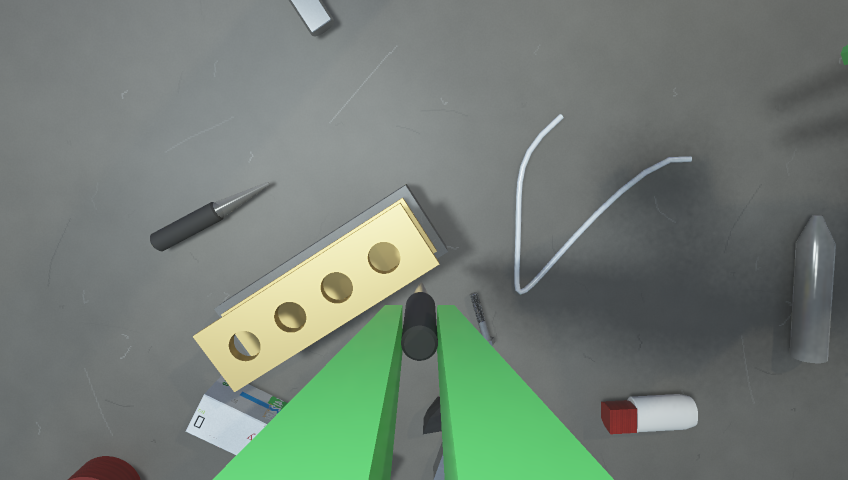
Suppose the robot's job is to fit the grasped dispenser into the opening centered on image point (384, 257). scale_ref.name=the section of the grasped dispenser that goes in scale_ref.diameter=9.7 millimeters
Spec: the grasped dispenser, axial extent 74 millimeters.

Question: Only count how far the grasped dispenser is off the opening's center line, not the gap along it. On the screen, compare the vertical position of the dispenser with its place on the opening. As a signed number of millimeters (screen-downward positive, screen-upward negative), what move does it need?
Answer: -12.0 mm
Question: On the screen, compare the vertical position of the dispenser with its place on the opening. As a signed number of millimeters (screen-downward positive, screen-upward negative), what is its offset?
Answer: +12.0 mm
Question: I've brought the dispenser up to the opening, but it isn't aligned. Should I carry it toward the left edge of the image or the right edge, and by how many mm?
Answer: The left edge, 16.9 mm
